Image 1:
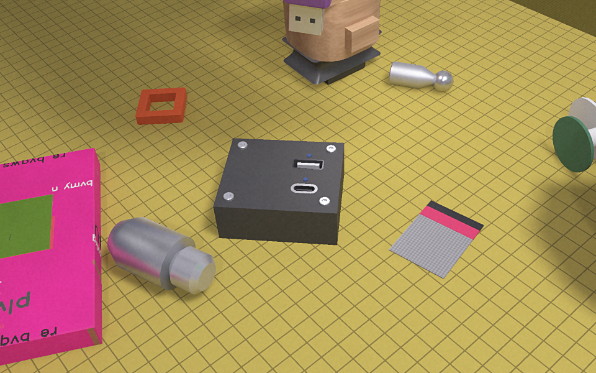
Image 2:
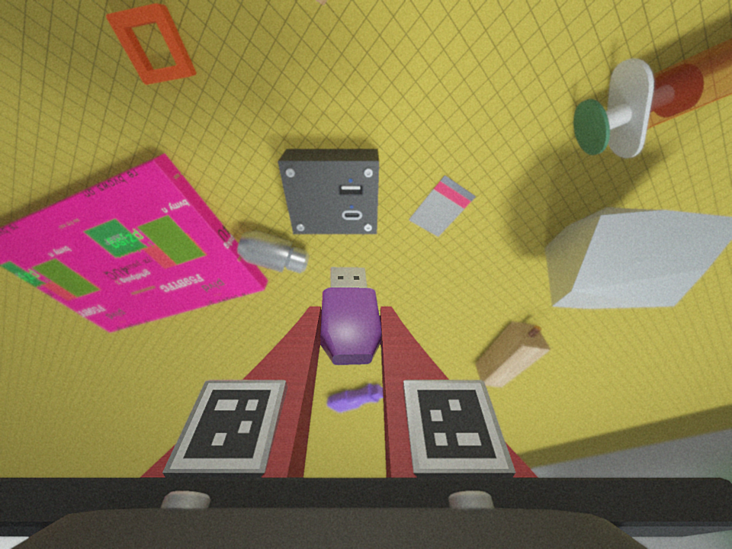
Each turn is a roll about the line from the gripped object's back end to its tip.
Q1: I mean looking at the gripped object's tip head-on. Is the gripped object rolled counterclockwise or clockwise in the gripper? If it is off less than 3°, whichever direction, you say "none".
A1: counterclockwise
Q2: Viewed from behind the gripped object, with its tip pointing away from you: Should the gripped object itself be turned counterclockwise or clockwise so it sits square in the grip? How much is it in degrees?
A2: counterclockwise, 6°
